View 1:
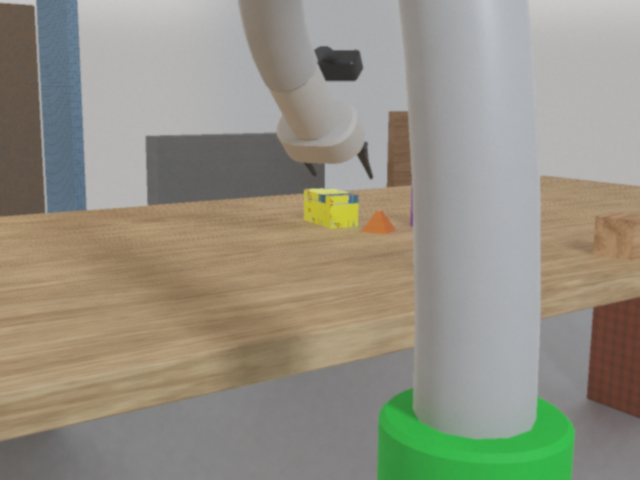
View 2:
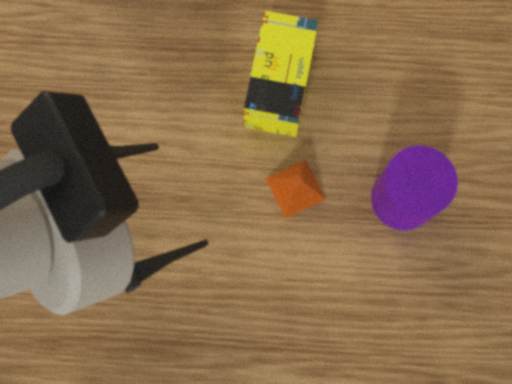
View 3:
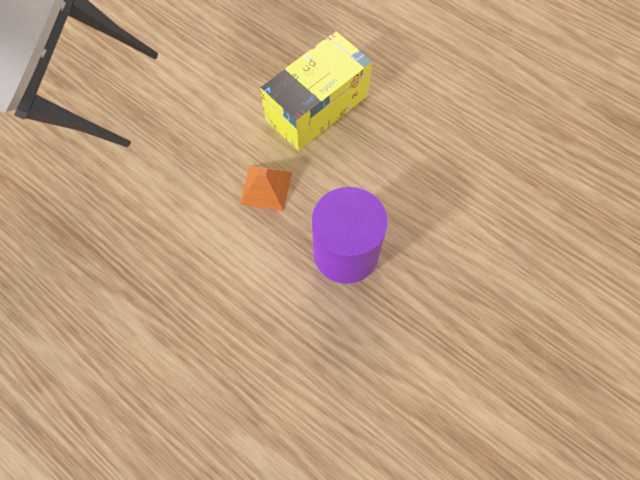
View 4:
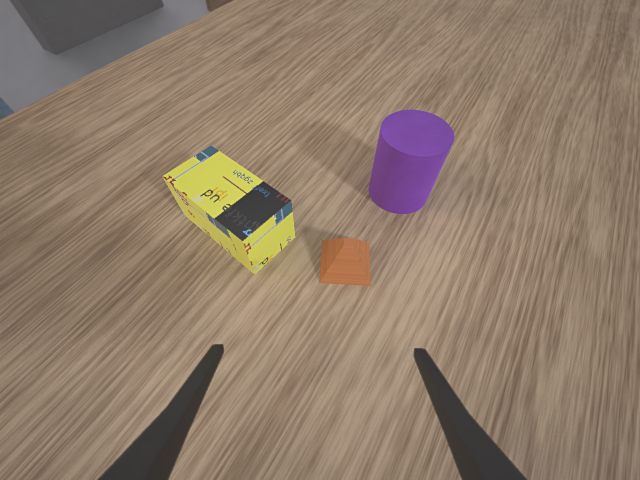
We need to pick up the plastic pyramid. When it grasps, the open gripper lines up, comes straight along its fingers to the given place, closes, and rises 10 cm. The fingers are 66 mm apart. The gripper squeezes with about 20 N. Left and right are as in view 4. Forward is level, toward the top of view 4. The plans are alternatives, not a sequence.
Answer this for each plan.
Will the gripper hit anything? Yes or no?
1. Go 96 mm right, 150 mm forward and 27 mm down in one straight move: Yes
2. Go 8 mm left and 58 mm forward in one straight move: No
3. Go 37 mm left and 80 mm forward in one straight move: No
